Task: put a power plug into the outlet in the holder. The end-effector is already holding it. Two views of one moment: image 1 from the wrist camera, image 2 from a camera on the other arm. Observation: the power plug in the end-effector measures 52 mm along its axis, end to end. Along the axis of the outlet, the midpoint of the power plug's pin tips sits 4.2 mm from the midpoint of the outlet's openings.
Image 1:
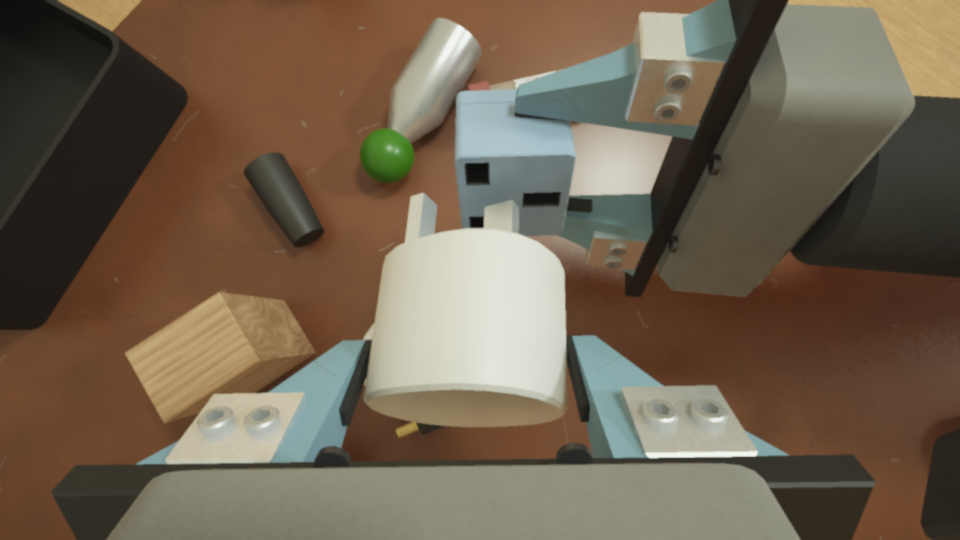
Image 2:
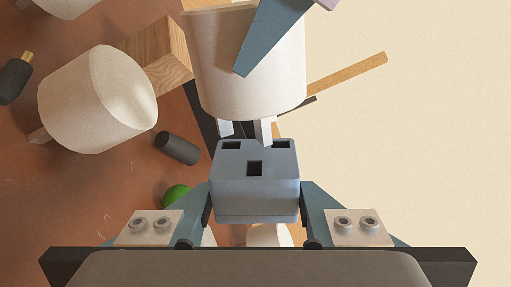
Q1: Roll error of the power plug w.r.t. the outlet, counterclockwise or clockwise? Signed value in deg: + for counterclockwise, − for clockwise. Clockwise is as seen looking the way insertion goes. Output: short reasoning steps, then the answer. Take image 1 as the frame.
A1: Across its tip, its midline runs from [440, 221] to [515, 202]
Matched to the outlet, that would run from [434, 211] to [519, 213]
So it's rolled about 26° counterclockwise
So: 26
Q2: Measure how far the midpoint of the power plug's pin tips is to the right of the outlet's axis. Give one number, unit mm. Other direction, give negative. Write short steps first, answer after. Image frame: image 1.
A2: Tip at [476, 212], outlet at [513, 200]
Gap along the axis ≈ 4.2 mm
Pushed straight in, it lands at [476, 199]
Its miss has a component of 36.9 px left
Scale that way ≈ 3.68 px/mm
Offset = 36.9 / 3.68 = 10.0 mm
So: -10.0
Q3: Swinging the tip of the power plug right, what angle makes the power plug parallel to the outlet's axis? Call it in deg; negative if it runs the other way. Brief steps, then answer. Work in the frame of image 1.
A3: Tip at [476, 212]
50 mm back along its center line: [465, 400]
If it were straight, that would be at [477, 396]
The difference has a component of 13.1 px left
At about 4.51 px/mm, that's 13.1 / 4.51 = 2.9 mm
Its rear end leans asin(2.9 / 50) = 3° that way, so its tip points right
So: -3
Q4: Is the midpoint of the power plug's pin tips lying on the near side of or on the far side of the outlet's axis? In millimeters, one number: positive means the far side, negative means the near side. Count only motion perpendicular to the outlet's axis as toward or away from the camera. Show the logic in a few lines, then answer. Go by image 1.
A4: Image 1: tip at [476, 212], outlet at [513, 200]
Image 2: tip at [256, 135], outlet at [254, 157]
Let g be the gap along the axis, d the offset away from image 1's camera, and s the offset to the right in image 1
s ≈ -10.0 mm
In image 1 it looks 2.5 mm out along the axis: 0.78 g + 0.62 d + 0.03 s = 2.5
In image 2 it looks 1.4 mm across the axis (right is positive): -1.0 d - 0.06 s = 1.4
Solving: g = 4.2 mm, d = -0.8 mm
So: -0.8
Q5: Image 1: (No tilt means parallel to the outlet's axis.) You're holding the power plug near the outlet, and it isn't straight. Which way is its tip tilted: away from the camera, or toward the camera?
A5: toward
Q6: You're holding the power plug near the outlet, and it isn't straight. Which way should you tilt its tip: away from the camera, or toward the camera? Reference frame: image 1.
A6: away
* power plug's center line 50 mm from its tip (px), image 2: [240, 10]
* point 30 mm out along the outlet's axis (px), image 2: [251, 88]
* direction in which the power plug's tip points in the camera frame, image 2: [0.12, 0.87, 0.48]
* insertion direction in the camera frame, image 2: [0.04, 0.84, 0.54]
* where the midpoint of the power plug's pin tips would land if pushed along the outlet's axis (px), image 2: [257, 144]
